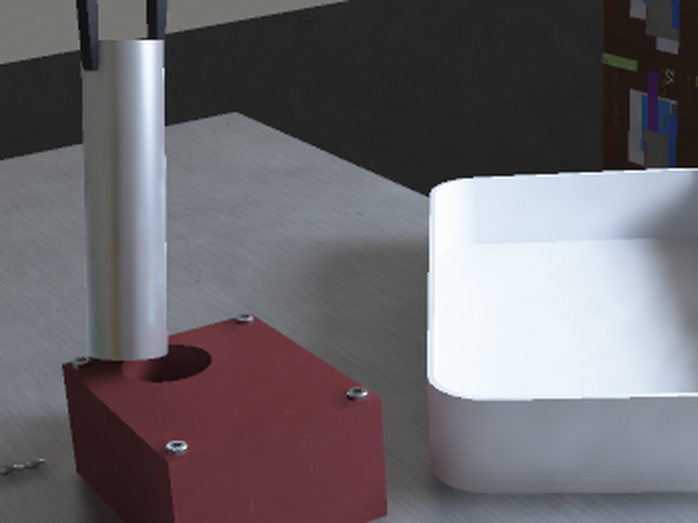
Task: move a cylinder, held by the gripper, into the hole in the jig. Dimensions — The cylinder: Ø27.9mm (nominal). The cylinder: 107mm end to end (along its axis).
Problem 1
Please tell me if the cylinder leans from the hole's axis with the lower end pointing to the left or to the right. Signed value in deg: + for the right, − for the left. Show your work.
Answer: Lower end at (127, 353)
50 mm back along its center line: (125, 210)
If it were straight, that would be at (110, 217)
The difference has a component of 14.5 px to the right
At about 2.94 px/mm, that's 14.5 / 2.94 = 4.9 mm
Its back end leans asin(4.9 / 50) = 6° that way, so its lower end points to the left
=> -6
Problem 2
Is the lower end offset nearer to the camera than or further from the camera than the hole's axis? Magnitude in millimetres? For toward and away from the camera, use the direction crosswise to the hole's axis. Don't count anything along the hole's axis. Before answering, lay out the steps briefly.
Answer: Lower end at (127, 353), hole at (166, 363)
Gap along the axis ≈ 4.8 mm
Pushed straight in, it lands at (128, 366)
Its miss has a component of 1.5 px further from the camera
Scale that way ≈ 1.14 px/mm
Offset = 1.5 / 1.14 = 1.3 mm
=> further, 1.3 mm
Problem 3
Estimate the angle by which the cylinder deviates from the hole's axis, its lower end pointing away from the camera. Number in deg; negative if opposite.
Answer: -13
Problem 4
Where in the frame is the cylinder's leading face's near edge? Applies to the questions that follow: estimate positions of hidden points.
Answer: (128, 360)
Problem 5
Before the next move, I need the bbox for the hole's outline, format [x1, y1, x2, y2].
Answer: [121, 344, 211, 382]
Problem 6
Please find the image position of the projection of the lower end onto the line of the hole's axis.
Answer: (165, 350)
